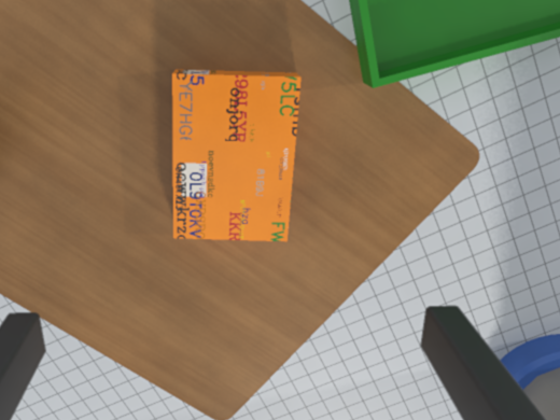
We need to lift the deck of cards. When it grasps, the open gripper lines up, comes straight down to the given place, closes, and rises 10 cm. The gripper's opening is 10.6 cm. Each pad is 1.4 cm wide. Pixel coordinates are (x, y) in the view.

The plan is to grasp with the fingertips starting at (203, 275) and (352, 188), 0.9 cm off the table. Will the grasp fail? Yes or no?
Yes
